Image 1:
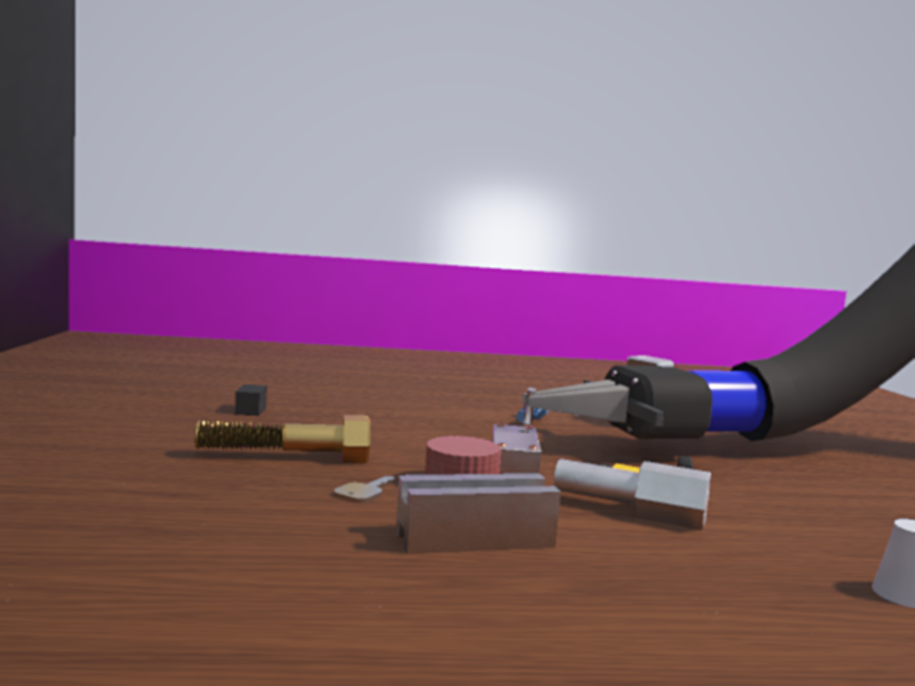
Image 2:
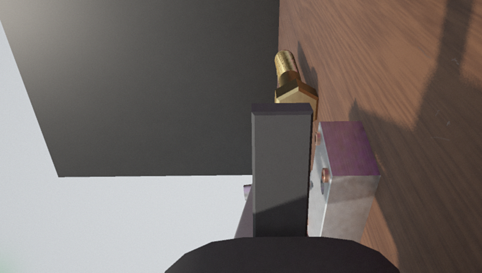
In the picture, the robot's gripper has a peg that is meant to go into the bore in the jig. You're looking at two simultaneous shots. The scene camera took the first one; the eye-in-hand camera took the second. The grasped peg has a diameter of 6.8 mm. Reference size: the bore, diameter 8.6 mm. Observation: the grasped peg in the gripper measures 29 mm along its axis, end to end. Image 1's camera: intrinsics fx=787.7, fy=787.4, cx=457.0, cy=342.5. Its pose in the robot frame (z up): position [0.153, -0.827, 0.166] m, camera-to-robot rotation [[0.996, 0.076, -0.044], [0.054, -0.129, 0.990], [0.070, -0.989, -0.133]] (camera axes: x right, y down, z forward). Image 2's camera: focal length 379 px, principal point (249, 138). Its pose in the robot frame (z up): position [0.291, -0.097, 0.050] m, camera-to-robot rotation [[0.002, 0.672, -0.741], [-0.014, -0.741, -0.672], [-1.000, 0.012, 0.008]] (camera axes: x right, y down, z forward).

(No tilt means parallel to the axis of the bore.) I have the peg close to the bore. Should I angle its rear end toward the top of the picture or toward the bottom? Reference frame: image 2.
Top
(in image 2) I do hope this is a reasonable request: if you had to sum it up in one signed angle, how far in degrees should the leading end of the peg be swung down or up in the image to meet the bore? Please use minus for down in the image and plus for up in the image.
-6°
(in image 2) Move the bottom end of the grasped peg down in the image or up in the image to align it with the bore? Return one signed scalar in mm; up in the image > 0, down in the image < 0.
0
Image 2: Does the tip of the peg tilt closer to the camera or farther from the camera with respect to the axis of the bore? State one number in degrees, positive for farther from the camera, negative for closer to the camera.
-3
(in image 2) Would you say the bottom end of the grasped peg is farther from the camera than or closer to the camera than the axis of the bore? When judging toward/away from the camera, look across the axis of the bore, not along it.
Closer
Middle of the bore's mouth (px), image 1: (523, 431)
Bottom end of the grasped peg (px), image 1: (527, 425)
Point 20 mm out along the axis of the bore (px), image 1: (525, 406)
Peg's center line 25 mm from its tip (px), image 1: (531, 394)
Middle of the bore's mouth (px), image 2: (322, 184)
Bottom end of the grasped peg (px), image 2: (313, 184)
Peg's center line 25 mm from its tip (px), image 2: (254, 191)
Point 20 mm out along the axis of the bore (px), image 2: (276, 185)
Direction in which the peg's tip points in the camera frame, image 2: [0.99, -0.13, -0.05]
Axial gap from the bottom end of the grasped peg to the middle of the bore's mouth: 5 mm
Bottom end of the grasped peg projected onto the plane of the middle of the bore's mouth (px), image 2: (324, 184)
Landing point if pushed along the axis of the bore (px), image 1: (526, 430)
